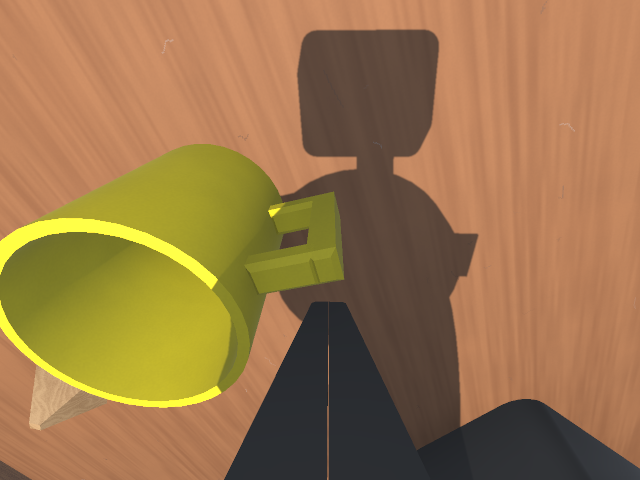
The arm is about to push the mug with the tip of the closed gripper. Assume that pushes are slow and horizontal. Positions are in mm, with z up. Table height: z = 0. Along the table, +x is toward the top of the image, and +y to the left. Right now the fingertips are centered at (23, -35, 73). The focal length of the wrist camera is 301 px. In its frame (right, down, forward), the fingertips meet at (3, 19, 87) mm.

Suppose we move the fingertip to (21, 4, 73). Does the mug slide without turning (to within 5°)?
Yes.

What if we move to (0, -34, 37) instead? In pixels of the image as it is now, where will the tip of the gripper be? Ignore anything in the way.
(326, 289)

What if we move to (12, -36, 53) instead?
(330, 291)
